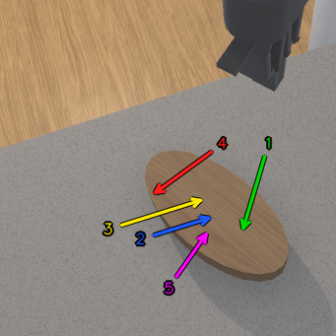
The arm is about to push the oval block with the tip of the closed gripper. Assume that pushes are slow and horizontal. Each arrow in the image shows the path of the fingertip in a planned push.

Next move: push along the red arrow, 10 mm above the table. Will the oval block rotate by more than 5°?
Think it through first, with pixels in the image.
The push goes from (211, 151) to (155, 192).
In the image, it goes mostly left.
The center of mass is at (215, 214).
The push's line passes above the center of mass.
Pushing left, above the center of mass, turns it counterclockwise.
Answer: Yes.
